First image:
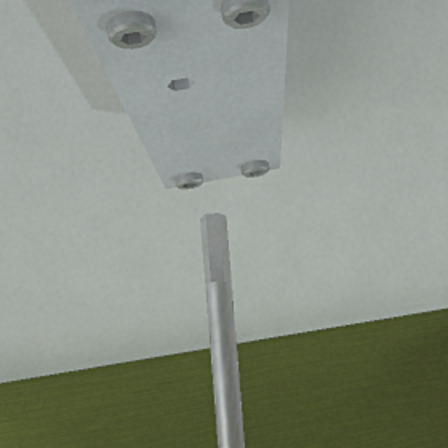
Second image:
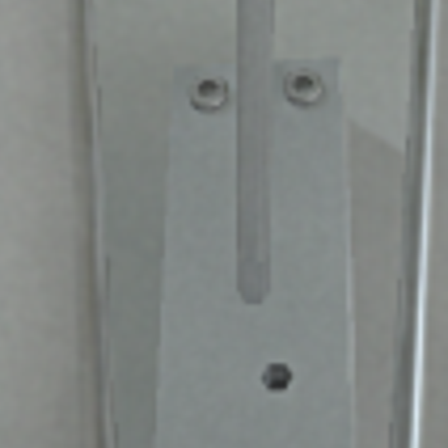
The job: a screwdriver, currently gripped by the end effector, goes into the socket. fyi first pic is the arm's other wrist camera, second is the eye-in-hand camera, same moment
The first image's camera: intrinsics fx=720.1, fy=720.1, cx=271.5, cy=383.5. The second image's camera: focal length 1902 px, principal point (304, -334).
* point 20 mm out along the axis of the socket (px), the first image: (206, 219)

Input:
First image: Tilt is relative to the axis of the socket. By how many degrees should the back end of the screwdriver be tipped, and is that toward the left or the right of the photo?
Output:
6°, toward the right.

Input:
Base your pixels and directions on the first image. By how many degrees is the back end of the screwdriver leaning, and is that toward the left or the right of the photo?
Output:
6°, toward the left.
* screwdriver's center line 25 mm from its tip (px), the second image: (254, 178)
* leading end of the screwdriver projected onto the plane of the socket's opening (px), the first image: (189, 86)
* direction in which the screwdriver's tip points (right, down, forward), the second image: [-0.02, 0.74, 0.68]
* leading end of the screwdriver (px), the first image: (213, 215)
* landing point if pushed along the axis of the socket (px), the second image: (268, 367)
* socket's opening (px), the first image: (181, 84)

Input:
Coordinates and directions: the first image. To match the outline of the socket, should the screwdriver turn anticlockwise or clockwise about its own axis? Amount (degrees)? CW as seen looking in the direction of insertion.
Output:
Unclear from this view: probably between 23° clockwise and 5° anticlockwise. I'd look again from closer, or from another side.
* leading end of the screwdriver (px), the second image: (253, 292)
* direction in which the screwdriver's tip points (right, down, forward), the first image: [-0.08, -1.00, 0.00]

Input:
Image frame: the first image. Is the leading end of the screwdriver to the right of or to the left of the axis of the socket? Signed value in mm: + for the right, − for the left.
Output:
+1.1

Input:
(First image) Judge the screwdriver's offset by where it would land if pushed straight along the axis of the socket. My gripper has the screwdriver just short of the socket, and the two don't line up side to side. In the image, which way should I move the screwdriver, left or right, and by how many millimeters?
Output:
Left, 1.1 mm

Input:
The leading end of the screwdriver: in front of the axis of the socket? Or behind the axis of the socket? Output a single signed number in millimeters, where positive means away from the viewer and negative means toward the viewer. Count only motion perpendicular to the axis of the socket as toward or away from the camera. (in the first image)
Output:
+1.3
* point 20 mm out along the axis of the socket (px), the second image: (261, 298)
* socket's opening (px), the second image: (277, 376)

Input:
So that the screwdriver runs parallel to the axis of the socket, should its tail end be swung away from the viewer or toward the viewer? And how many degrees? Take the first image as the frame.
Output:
1° toward
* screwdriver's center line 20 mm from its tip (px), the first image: (223, 351)
